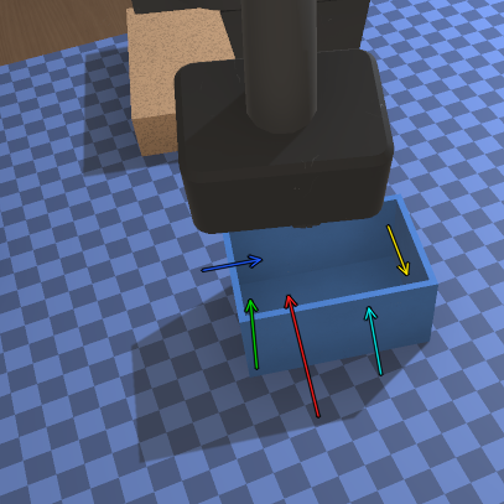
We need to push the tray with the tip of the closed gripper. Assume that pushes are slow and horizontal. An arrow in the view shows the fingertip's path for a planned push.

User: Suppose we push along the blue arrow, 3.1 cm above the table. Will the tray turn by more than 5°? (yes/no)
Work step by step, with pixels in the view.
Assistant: The push goes from [202, 270] to [260, 259].
In the view, it goes mostly right.
The center of mass is at [326, 289]. Projected to the push's height, it's at [326, 282].
The push's line passes above the center of mass.
Pushing right, above the center of mass, turns it clockwise.
Answer: yes
